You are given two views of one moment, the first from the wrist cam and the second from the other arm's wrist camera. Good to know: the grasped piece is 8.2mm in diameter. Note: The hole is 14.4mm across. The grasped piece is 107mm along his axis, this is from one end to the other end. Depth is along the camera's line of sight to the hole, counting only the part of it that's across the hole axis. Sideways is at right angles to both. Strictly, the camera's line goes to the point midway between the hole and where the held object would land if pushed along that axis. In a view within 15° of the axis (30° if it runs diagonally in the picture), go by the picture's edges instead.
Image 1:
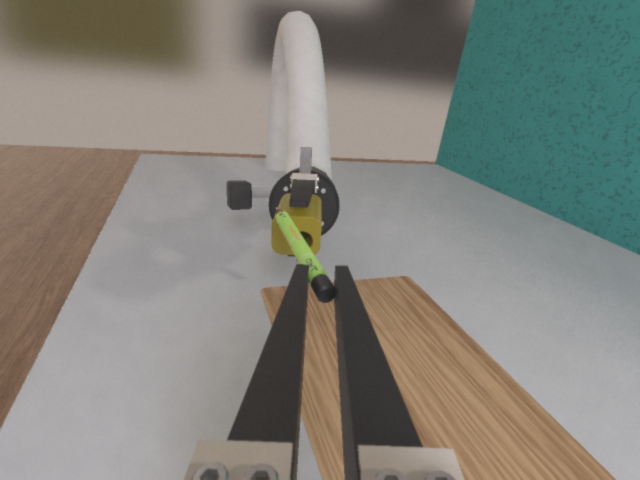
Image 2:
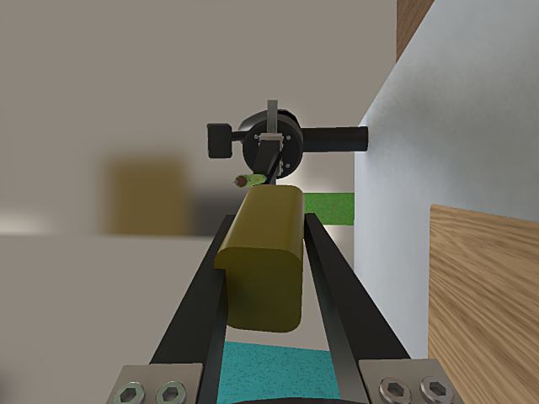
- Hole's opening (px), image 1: (302, 241)
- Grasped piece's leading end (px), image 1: (276, 207)
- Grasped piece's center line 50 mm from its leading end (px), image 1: (294, 237)
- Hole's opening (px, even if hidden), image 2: (282, 224)
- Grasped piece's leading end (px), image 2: (233, 182)
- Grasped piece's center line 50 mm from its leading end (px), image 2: (250, 180)
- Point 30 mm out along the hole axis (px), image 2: (285, 202)
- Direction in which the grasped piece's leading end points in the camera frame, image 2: [-0.15, 0.09, -0.99]
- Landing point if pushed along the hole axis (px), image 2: (226, 192)
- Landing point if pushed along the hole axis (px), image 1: (279, 200)
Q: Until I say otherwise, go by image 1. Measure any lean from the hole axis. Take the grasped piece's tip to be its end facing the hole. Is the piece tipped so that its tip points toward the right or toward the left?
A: Its tip points toward the left.
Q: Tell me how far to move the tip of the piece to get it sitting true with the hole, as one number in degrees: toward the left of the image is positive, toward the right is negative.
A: -17°
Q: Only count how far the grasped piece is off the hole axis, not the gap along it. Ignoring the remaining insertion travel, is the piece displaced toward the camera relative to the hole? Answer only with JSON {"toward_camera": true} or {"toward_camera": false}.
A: {"toward_camera": true}
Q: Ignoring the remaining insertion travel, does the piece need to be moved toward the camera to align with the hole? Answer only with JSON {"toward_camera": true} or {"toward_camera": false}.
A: {"toward_camera": false}
